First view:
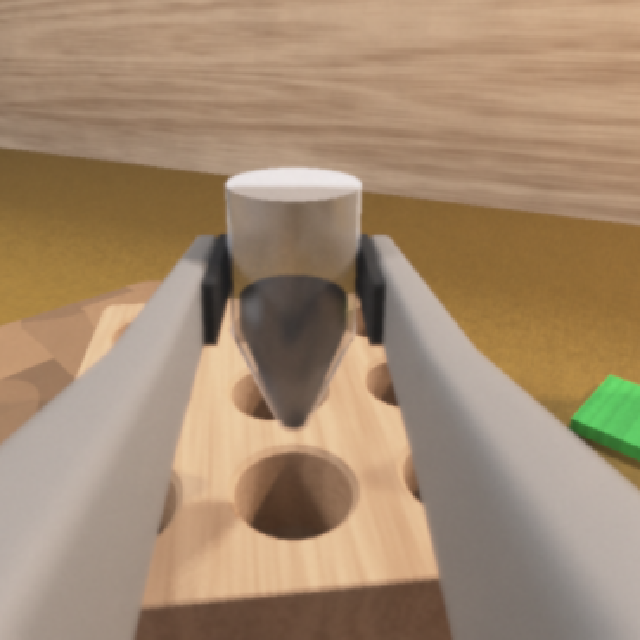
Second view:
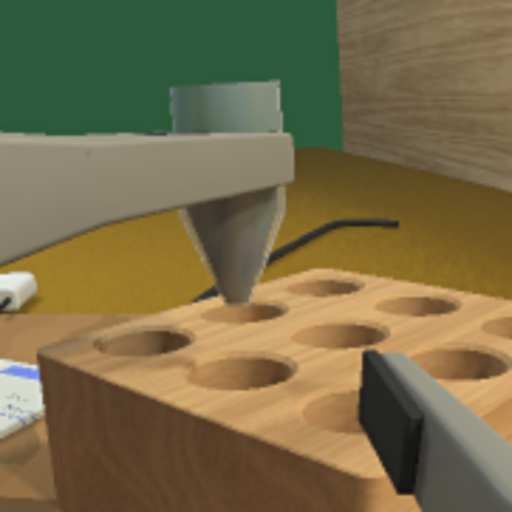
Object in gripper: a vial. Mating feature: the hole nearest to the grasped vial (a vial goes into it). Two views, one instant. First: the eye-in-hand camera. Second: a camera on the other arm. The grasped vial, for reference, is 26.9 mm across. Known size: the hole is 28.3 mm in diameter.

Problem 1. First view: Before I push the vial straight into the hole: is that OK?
Yes. It's lined up and straight, so slide it straight in.
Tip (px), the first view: [293, 423]
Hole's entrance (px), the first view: [293, 487]
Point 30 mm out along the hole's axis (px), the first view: [293, 376]
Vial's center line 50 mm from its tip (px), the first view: [293, 213]
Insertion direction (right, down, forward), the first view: [0.00, 0.95, 0.31]
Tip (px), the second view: [237, 304]
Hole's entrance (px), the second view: [239, 369]
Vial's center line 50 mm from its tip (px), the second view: [226, 109]
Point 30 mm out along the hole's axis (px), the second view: [233, 257]
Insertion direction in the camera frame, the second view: [0.07, 0.95, 0.29]
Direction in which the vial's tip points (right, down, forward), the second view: [0.07, 0.95, 0.29]
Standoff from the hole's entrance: 17.6 mm
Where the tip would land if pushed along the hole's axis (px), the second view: [240, 368]
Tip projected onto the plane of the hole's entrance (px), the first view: [293, 486]
